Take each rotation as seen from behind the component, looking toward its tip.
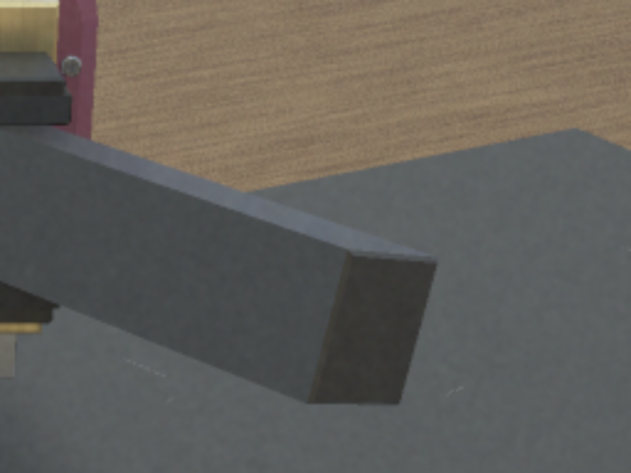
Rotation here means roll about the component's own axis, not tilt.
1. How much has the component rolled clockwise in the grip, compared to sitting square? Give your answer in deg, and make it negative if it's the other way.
-15.3
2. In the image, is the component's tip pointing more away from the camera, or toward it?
Toward
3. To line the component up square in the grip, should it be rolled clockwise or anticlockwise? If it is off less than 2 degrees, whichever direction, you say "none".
Clockwise
